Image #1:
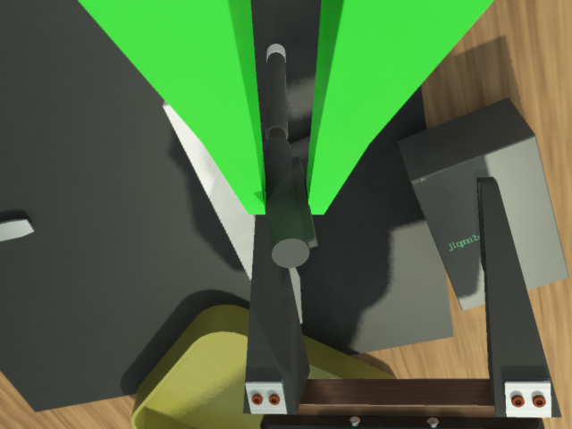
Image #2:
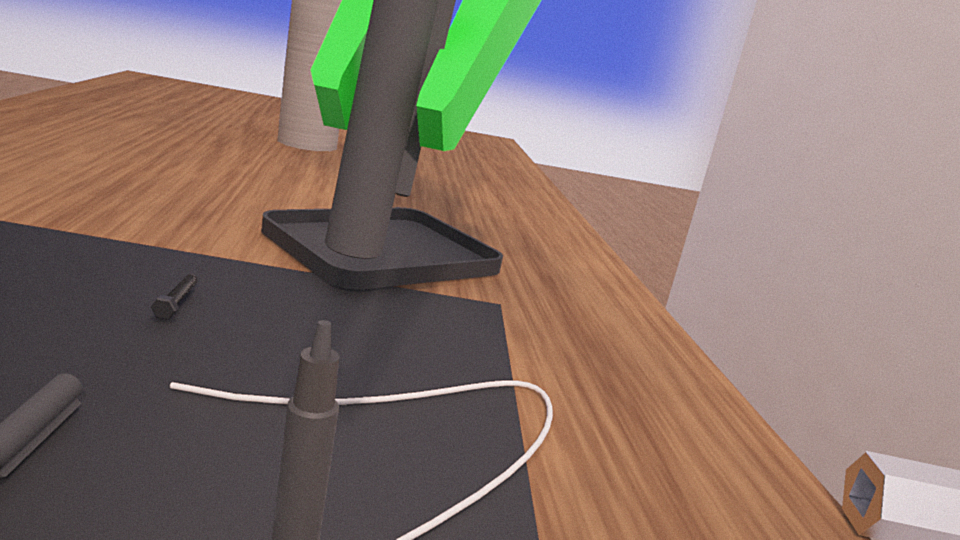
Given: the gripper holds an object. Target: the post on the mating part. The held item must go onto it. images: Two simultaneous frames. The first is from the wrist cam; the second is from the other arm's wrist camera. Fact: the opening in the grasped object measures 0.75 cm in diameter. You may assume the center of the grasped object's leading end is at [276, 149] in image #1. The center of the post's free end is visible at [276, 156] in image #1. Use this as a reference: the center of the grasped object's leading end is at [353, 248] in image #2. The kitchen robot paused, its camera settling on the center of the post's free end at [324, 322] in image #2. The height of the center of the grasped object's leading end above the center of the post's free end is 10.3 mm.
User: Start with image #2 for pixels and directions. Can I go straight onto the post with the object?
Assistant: No. Swing the object's back end 4° left, pivoting on its leading end. Move the object 2.9 mm left and 8.3 mm towards the camera. Then push it straight on.
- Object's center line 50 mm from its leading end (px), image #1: [289, 244]
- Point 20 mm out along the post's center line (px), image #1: [277, 188]
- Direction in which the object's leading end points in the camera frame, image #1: [-0.08, -0.58, 0.81]
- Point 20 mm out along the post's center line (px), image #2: [340, 202]
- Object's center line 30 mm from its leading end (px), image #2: [392, 66]
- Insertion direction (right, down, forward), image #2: [-0.19, 0.93, 0.32]
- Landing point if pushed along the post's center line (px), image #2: [345, 304]
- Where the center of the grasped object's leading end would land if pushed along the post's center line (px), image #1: [276, 133]
